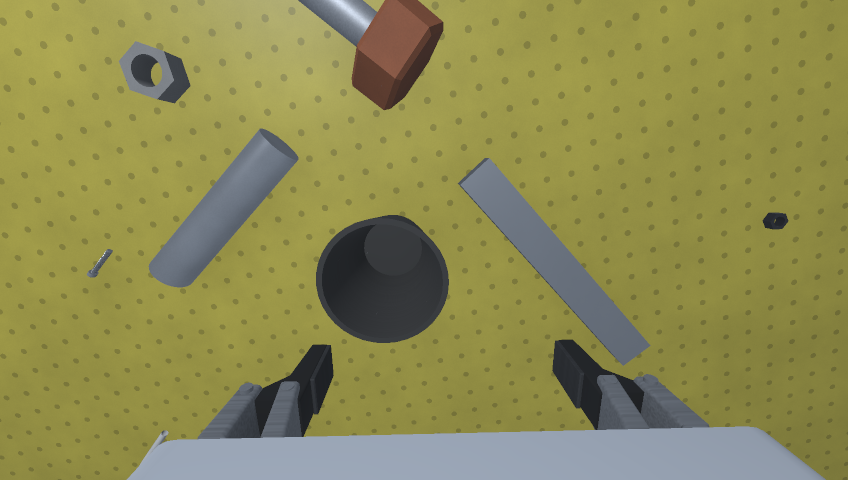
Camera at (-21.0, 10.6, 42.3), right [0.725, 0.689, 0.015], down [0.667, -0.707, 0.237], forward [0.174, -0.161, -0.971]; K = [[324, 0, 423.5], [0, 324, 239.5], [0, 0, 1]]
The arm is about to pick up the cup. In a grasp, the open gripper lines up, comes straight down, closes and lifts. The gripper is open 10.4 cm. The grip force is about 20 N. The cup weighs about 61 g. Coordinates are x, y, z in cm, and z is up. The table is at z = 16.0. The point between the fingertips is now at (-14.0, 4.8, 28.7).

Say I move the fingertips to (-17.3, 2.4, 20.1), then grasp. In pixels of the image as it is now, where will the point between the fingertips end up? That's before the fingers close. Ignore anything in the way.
(379, 280)

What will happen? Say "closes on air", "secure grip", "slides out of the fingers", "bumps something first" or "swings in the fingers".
secure grip

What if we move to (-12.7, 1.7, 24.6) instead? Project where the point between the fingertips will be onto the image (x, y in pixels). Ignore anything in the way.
(419, 363)

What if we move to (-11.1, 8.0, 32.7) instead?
(572, 414)

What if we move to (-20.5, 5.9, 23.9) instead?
(369, 227)

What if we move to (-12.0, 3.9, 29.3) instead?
(459, 403)

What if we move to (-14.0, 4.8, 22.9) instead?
(436, 304)

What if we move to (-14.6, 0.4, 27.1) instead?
(375, 385)

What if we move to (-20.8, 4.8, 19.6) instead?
(365, 224)

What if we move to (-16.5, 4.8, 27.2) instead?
(404, 309)
